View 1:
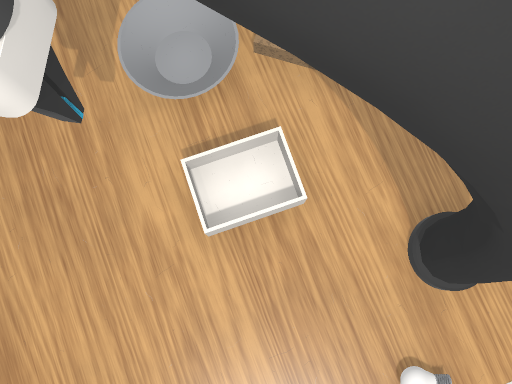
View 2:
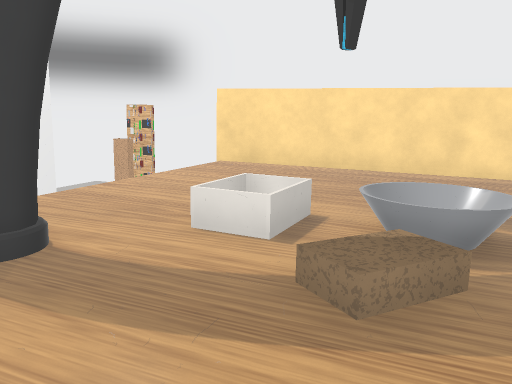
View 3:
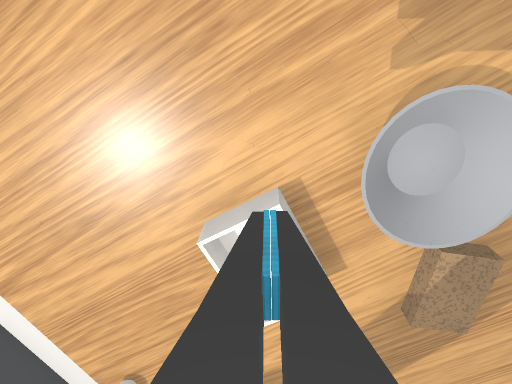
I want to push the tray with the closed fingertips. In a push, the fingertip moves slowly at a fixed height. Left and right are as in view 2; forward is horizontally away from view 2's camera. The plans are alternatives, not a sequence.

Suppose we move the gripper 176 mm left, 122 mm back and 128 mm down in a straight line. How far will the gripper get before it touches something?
All the way

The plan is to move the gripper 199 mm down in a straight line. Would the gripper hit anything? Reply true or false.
true

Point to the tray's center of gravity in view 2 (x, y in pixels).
[255, 206]

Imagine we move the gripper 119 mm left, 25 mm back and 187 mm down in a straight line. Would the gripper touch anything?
Yes

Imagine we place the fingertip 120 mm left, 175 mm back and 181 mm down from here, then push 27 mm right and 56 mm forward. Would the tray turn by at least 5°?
Yes

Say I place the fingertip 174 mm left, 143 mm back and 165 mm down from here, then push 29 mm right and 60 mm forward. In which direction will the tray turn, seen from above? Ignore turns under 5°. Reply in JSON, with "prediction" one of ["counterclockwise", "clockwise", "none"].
{"prediction": "clockwise"}

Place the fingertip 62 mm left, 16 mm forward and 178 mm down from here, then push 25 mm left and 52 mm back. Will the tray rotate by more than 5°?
No.

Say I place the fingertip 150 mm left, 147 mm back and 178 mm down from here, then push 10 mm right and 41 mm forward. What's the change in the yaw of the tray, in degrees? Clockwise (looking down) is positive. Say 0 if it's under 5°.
13

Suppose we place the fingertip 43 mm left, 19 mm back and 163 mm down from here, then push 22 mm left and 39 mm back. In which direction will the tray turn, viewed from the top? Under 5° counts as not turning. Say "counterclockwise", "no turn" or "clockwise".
clockwise

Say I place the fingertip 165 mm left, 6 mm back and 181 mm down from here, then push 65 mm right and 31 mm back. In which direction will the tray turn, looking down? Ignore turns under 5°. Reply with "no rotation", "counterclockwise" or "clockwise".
clockwise
